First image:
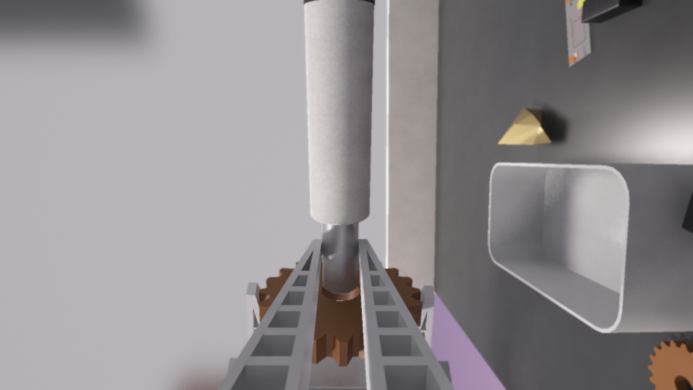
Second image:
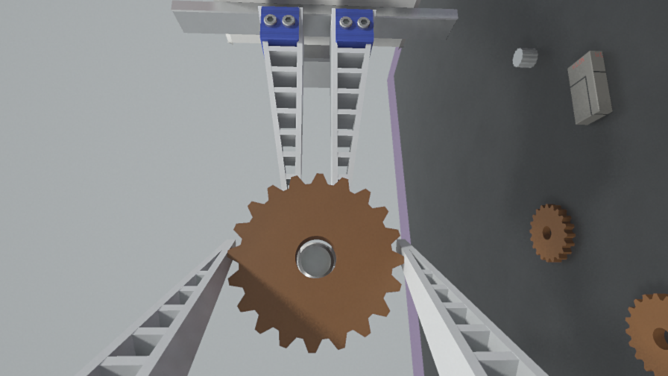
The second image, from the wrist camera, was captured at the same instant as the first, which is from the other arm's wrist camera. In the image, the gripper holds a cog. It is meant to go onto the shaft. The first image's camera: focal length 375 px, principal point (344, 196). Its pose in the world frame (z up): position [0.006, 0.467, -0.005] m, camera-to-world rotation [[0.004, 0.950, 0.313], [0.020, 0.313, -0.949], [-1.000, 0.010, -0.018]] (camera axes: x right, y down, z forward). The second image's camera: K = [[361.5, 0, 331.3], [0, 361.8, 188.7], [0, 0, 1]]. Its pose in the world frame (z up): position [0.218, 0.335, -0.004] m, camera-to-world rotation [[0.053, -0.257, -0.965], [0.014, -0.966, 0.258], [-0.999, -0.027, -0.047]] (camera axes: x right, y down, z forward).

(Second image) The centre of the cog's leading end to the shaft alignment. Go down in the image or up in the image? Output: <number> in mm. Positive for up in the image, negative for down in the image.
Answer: -0.5
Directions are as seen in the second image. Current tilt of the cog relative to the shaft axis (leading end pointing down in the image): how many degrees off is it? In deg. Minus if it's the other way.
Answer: 2
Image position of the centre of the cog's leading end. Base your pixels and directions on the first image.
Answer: (340, 290)
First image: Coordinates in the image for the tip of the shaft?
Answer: (340, 286)
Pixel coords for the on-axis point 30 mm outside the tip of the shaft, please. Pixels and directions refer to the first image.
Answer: (340, 351)
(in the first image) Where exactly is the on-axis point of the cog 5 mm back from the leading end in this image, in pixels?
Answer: (340, 302)
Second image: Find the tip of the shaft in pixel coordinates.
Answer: (316, 261)
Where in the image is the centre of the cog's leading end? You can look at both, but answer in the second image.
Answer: (316, 259)
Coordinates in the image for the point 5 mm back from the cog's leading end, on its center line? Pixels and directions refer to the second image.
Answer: (316, 257)
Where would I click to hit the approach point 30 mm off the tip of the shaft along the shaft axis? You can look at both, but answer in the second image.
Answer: (316, 254)
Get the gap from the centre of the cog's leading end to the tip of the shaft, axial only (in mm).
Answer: 1.5
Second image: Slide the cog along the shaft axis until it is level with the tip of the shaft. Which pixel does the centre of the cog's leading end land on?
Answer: (316, 259)
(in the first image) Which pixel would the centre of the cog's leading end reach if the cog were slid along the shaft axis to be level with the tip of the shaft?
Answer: (340, 286)
